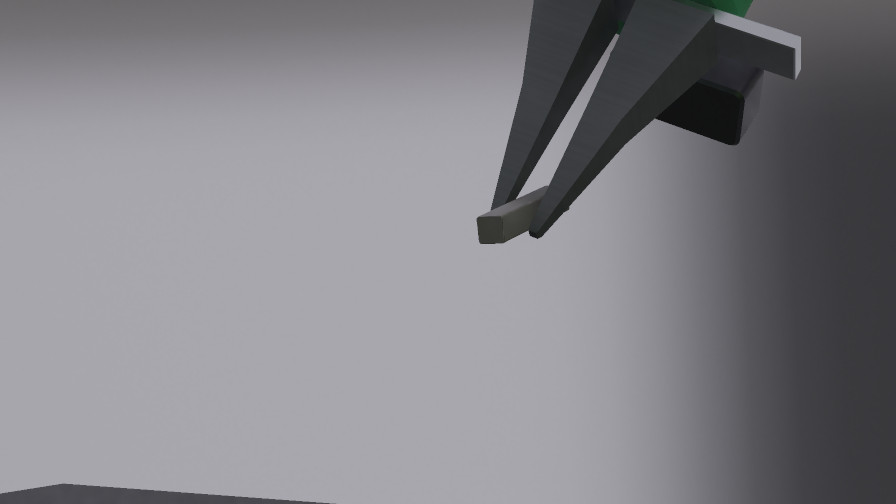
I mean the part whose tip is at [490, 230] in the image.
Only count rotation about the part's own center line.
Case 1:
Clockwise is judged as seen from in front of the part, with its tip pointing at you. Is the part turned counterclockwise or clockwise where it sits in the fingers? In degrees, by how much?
23 degrees counterclockwise
